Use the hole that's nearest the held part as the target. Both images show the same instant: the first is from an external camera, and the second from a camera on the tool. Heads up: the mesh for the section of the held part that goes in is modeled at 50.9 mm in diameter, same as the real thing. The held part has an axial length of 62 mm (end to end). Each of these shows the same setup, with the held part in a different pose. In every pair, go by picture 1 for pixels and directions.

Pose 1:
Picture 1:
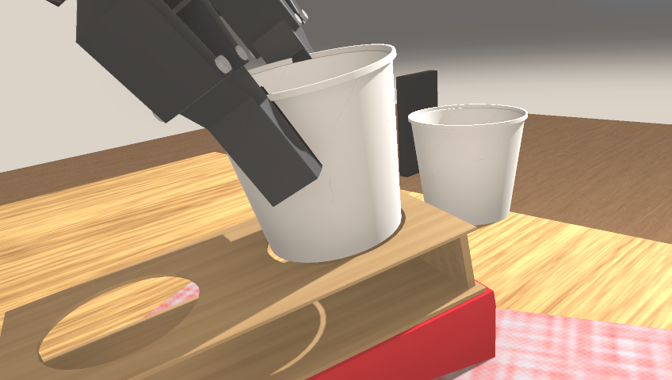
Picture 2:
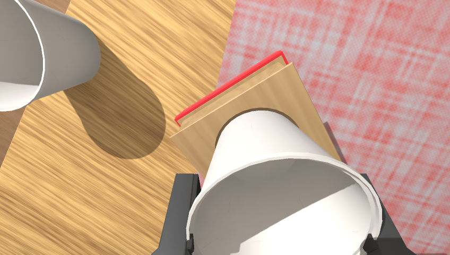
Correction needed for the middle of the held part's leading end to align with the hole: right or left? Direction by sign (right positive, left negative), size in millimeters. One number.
0

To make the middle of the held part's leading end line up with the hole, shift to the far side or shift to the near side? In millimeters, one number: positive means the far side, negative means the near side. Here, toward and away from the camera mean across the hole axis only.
0

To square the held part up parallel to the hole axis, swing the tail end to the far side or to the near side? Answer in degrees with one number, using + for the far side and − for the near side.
0

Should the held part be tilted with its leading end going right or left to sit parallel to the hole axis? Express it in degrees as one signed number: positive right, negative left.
0

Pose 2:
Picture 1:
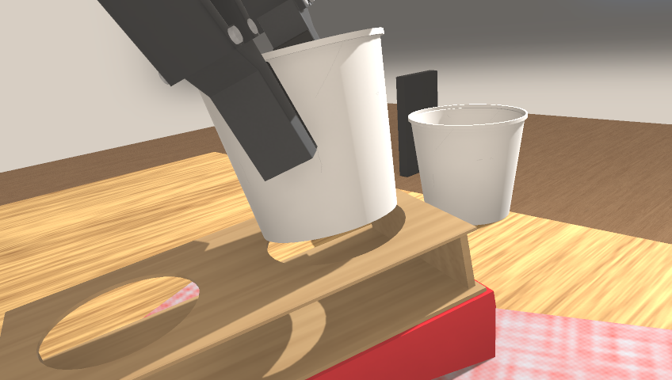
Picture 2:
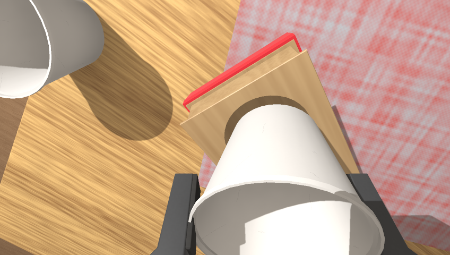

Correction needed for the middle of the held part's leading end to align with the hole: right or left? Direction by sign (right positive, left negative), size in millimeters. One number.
+1

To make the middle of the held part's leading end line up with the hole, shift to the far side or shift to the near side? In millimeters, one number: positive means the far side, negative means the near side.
+3

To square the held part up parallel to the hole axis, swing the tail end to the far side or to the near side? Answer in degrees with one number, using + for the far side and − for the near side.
-10

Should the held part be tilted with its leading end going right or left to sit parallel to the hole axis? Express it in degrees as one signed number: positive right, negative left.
-1

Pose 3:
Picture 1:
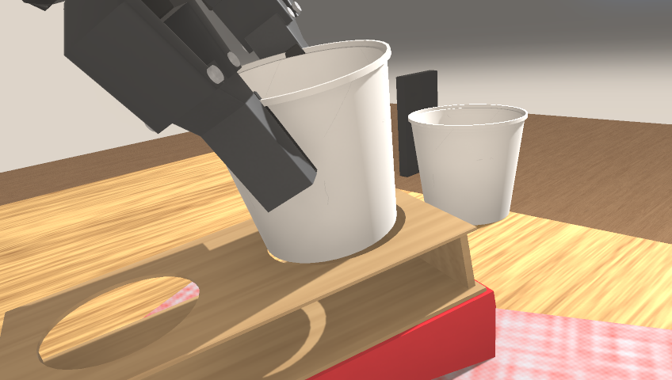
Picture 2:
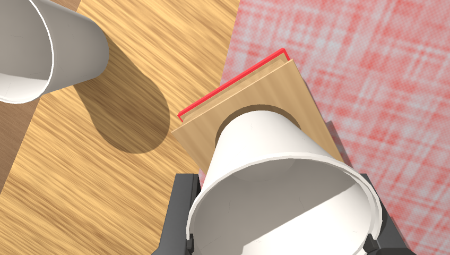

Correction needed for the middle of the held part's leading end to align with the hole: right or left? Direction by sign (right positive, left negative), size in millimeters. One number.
+1

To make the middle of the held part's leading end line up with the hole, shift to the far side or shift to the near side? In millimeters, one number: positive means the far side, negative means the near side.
0

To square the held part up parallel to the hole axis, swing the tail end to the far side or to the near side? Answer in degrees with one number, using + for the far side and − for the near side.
+3

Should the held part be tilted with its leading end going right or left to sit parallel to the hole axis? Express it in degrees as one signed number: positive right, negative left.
-1

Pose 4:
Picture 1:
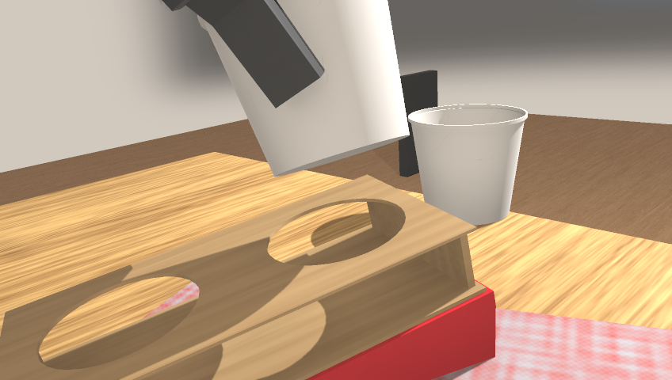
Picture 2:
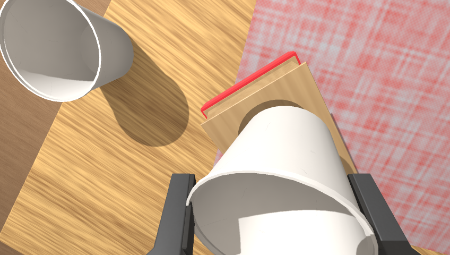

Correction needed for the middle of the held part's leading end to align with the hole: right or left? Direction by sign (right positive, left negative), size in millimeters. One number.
-9

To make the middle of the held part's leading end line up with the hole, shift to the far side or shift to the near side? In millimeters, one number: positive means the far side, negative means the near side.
+2

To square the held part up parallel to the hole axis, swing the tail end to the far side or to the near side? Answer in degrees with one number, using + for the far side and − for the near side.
-20

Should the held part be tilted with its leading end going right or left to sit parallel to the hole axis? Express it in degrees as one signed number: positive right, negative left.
-3
